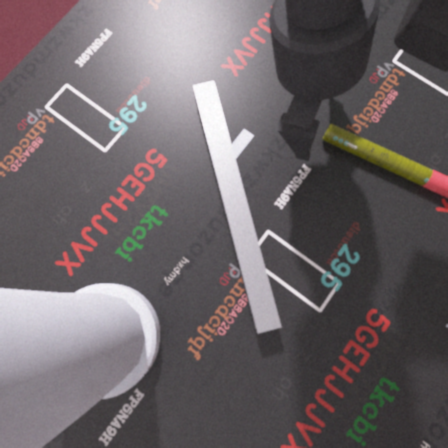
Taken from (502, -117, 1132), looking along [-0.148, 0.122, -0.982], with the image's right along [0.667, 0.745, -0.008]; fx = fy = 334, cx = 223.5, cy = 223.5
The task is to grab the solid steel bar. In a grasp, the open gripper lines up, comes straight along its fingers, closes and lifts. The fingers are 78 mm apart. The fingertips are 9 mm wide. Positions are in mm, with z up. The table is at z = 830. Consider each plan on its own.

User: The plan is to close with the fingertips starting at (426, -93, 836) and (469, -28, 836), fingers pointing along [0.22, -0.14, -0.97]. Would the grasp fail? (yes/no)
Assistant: no

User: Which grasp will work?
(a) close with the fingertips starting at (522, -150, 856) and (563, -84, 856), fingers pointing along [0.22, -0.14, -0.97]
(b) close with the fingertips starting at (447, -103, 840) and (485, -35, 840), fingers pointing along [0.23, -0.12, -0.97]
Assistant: (b)

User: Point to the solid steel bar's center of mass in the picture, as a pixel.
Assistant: (233, 200)

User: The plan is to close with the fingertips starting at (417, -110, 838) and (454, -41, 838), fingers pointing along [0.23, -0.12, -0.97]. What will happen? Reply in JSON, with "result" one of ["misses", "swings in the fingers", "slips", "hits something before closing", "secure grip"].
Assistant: {"result": "secure grip"}

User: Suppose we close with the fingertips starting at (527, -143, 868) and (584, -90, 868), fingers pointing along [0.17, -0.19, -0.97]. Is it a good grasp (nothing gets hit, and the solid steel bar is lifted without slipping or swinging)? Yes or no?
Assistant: No

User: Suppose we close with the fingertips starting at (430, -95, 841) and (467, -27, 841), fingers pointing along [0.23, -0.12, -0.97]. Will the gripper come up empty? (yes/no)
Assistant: no

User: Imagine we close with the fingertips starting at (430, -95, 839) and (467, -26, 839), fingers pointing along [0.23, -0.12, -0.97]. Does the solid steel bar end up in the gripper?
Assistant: Yes.

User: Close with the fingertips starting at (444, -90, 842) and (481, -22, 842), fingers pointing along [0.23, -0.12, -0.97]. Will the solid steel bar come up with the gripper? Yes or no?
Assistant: Yes
